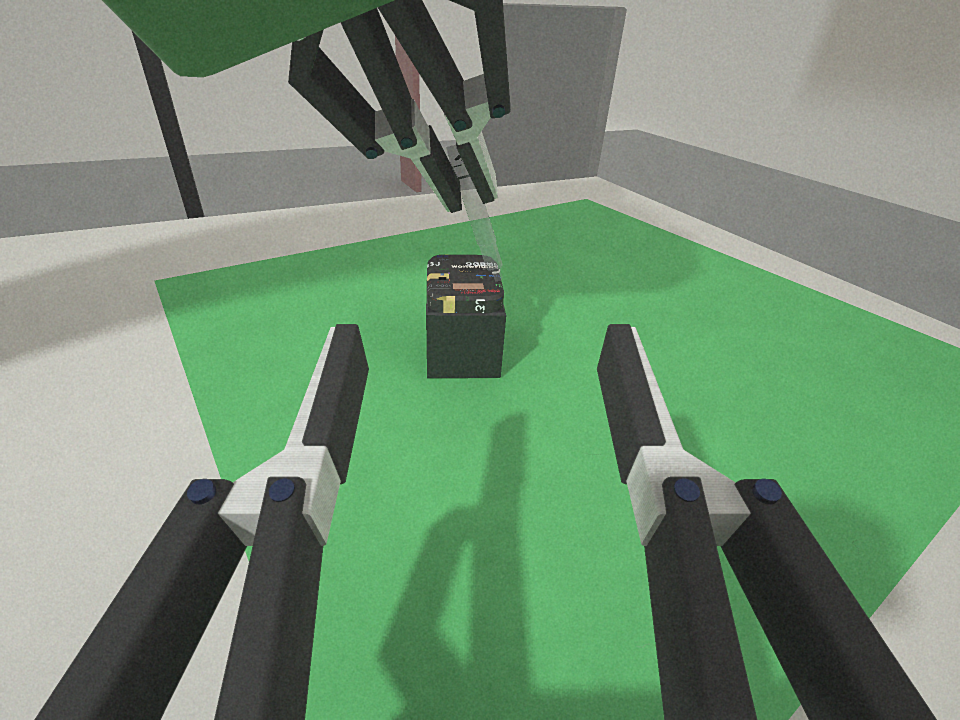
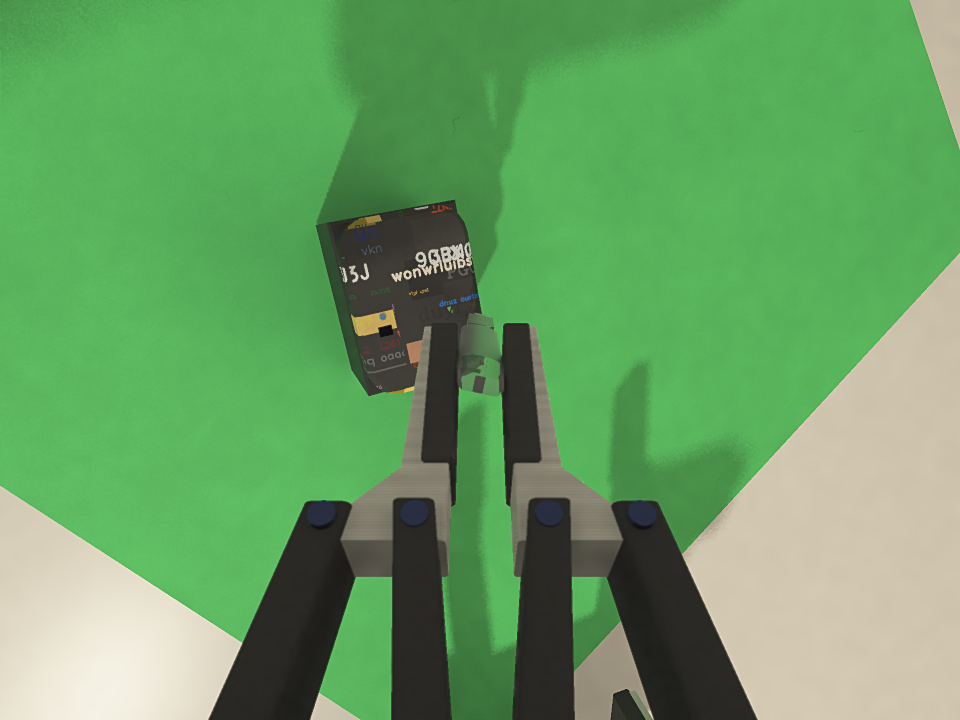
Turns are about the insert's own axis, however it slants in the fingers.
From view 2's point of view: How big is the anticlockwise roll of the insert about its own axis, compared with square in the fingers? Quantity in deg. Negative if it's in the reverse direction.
-12
